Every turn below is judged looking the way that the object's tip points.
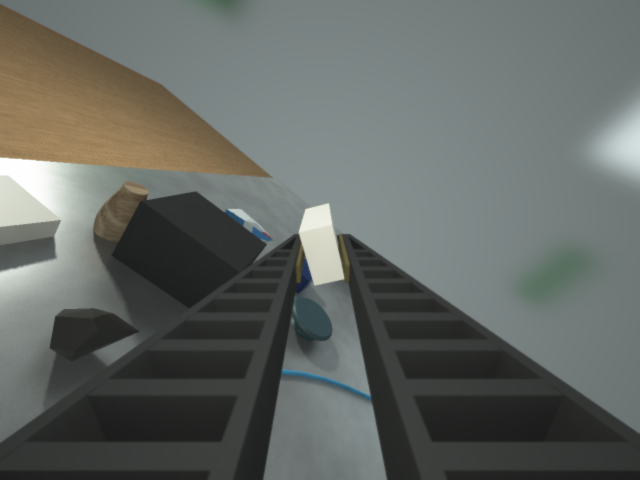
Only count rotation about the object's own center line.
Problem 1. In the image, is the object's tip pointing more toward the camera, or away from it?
away
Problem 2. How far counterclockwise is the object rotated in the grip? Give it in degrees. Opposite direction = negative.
14
